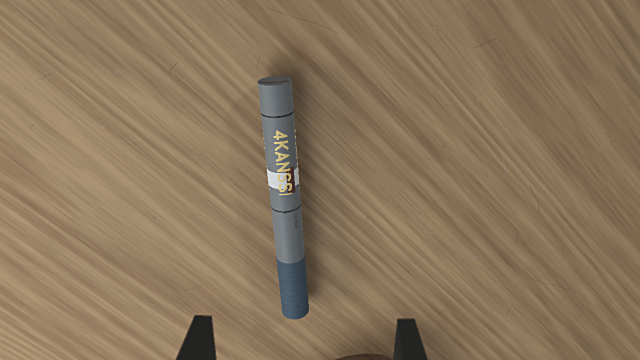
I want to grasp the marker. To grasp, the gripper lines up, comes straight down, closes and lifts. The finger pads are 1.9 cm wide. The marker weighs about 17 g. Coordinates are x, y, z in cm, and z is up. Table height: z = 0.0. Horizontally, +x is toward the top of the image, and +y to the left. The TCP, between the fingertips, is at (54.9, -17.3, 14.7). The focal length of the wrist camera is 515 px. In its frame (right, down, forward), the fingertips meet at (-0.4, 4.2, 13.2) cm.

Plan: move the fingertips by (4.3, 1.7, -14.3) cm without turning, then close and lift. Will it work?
No

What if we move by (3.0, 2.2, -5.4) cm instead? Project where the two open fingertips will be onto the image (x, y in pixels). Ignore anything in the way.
(170, 150) and (313, 152)

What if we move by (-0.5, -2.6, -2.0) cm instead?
(318, 306) and (474, 309)

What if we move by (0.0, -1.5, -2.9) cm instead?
(282, 274) and (433, 276)

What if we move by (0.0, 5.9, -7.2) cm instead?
(96, 202) and (216, 204)

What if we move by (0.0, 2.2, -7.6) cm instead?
(196, 197) and (314, 199)
